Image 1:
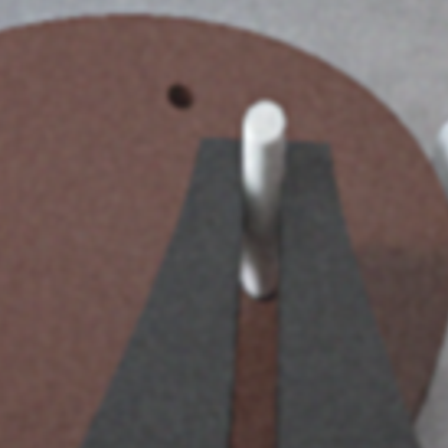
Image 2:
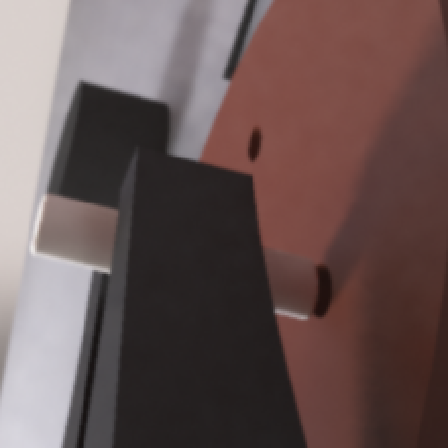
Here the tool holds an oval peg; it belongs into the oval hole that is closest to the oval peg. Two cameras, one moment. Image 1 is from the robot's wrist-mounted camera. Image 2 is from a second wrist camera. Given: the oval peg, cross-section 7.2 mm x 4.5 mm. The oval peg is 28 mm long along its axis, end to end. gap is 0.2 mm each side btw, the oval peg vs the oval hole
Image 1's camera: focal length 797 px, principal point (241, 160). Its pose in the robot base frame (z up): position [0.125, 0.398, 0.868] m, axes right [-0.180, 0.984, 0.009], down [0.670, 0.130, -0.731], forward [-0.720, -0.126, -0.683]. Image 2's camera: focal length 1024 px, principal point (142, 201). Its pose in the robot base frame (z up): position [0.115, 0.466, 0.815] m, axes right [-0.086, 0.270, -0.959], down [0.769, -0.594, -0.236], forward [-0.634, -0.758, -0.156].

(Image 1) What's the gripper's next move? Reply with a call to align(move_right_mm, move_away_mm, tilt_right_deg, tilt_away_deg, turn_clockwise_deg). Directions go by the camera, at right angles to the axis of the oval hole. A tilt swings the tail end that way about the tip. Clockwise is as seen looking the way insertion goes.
align(0.0, 0.2, 0, -1, -21)
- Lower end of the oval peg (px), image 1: (260, 276)
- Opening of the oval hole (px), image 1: (259, 280)
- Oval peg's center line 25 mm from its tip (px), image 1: (265, 139)
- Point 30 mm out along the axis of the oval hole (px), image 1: (266, 113)
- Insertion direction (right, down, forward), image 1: [-0.01, 0.73, 0.68]
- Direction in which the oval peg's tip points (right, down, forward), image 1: [-0.01, 0.74, 0.68]
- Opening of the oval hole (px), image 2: (320, 290)
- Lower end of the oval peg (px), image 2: (310, 289)
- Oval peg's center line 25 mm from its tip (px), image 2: (65, 229)
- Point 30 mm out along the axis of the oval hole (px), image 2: (25, 220)
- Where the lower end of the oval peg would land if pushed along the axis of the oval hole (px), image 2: (320, 291)
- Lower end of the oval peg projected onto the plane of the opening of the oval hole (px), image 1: (259, 281)
